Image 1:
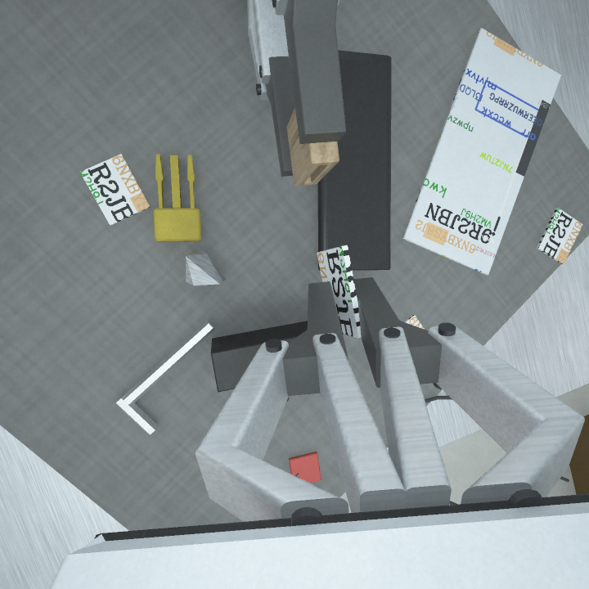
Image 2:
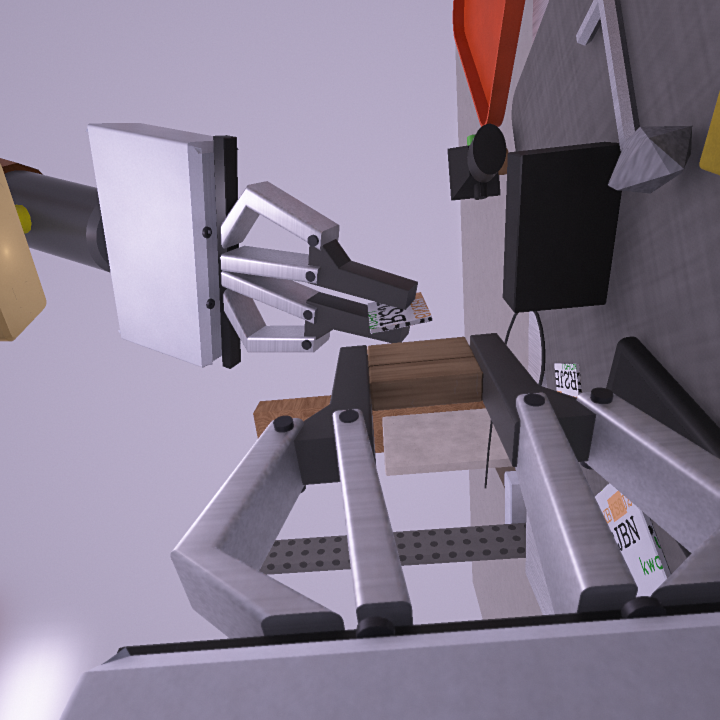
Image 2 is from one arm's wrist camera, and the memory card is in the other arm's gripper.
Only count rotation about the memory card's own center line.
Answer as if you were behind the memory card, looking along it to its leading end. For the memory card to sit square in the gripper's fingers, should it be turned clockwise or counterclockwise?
counterclockwise
